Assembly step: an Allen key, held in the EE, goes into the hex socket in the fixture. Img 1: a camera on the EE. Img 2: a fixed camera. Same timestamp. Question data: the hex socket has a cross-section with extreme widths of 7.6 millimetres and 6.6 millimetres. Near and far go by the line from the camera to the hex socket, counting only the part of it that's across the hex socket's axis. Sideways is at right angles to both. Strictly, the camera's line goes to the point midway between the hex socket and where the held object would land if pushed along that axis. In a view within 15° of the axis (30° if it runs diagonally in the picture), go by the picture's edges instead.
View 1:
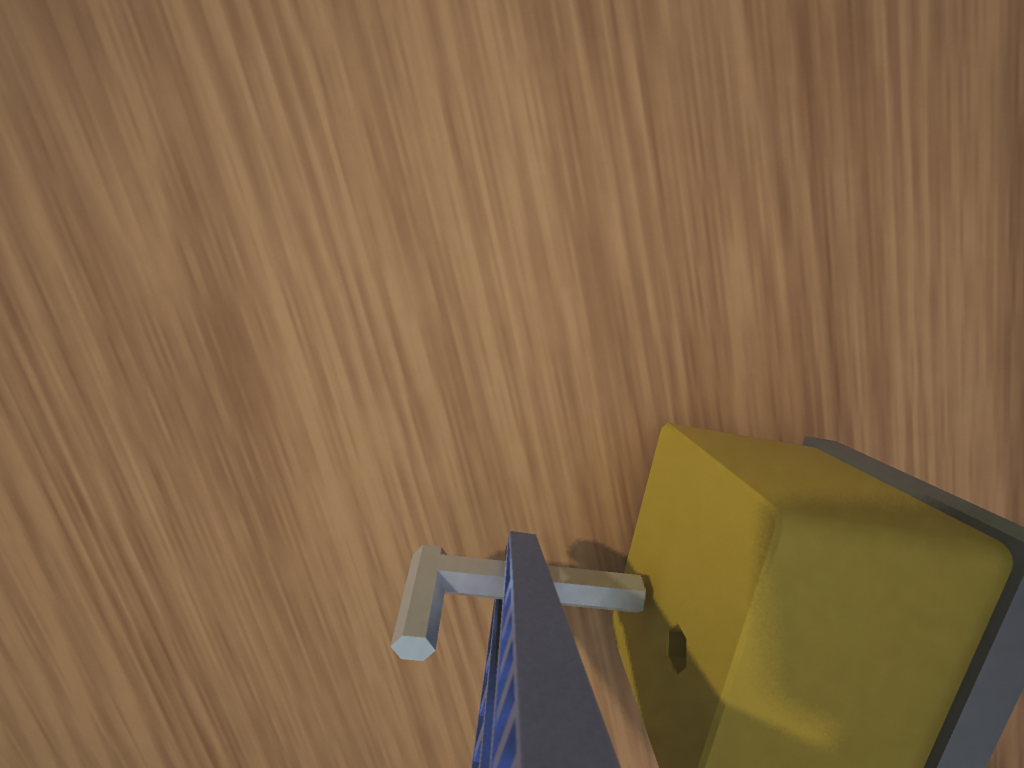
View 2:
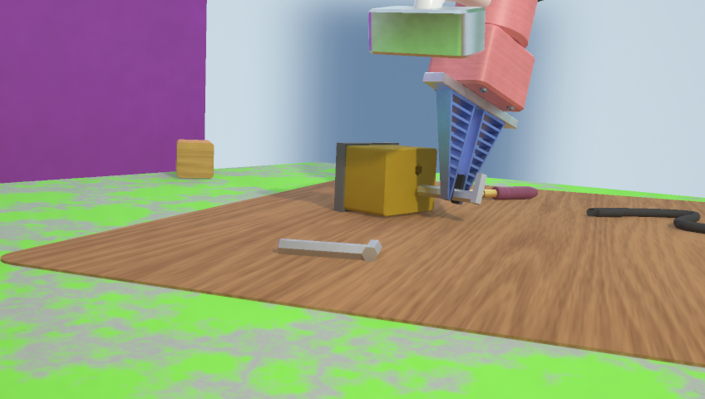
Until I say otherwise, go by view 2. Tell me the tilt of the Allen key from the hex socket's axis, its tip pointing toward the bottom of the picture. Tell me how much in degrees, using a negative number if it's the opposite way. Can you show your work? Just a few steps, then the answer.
Tip at [419, 189]
30 mm back along its center line: [460, 195]
If it were straight, that would be at [459, 195]
The difference has a component of 0.3 px toward the bottom of the picture
At about 1.64 px/mm, that's 0.3 / 1.64 = 0.2 mm
Its rear end leans asin(0.2 / 30) = 0° that way
Answer: 0
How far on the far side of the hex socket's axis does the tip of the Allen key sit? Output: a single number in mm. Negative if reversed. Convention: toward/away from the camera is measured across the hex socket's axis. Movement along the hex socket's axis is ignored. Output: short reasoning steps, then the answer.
View 2: tip at [419, 189], hex socket at [418, 169]
View 1: tip at [640, 594], hex socket at [676, 647]
Let g be the gap along the axis, d the offset away from view 2's camera, and s the offset downward in view 2
s ≈ 12.4 mm
In view 2 it looks 2.2 mm out along the axis: 0.8 g + 0.6 d - 0.01 s = 2.2
In view 1 it looks -8.4 mm across the axis (down is positive): 0.69 d - 0.73 s = -8.4
Solving: g = 2.2 mm, d = 0.9 mm
Answer: 0.9
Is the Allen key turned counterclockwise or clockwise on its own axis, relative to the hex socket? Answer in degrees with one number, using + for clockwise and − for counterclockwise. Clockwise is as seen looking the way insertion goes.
16
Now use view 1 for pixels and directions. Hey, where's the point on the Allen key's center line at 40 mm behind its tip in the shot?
[434, 573]
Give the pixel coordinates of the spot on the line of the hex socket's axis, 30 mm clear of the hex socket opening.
[501, 626]
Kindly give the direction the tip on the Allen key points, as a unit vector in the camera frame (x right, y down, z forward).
[0.99, 0.13, 0.07]
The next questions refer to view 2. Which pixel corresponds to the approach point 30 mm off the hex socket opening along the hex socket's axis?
[458, 174]
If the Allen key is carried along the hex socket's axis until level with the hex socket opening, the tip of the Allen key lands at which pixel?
[416, 189]
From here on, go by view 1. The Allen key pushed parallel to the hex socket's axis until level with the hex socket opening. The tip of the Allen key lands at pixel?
[651, 595]
